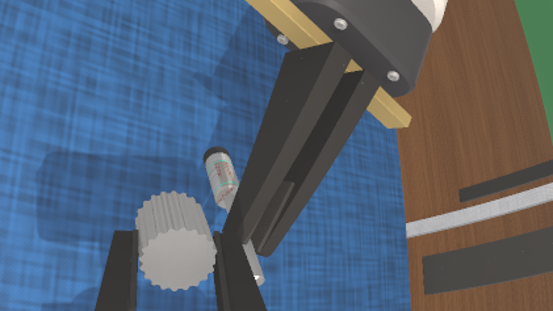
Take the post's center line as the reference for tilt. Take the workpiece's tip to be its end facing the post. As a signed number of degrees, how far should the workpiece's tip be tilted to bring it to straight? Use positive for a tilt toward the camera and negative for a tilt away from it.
+7°
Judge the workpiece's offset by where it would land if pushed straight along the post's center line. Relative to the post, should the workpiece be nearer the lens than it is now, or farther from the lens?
Farther
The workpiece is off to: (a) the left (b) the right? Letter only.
a
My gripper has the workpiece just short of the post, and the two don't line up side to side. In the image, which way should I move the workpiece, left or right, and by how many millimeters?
Right, 21.1 mm
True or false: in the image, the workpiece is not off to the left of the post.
False
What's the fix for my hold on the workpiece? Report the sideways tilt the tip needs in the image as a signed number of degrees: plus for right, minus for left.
3°
